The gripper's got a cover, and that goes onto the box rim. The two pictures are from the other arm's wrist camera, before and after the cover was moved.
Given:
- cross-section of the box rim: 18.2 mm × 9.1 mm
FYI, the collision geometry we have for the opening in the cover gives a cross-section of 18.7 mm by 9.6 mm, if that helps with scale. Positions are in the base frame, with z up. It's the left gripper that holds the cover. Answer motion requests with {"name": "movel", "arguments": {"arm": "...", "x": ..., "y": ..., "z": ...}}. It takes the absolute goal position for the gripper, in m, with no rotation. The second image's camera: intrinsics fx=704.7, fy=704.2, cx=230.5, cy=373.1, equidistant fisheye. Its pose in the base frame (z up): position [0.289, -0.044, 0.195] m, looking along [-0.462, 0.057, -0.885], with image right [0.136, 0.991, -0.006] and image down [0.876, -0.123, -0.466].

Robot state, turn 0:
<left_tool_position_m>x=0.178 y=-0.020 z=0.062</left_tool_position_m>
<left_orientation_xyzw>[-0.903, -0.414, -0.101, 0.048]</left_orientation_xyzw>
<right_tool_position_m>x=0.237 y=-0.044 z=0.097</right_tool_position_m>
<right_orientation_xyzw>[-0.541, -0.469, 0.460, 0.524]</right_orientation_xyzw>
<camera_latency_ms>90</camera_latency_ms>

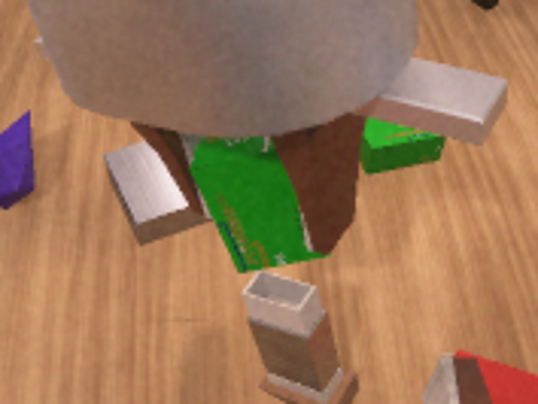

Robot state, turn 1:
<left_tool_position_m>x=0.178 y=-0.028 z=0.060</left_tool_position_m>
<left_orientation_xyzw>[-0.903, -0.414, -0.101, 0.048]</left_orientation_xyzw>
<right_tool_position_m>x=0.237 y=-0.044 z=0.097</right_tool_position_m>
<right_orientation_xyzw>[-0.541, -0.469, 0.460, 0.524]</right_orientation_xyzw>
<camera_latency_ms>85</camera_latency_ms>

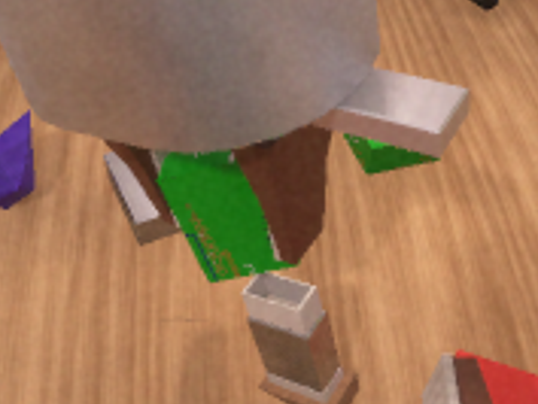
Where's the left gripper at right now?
x=0.178 y=-0.028 z=0.060
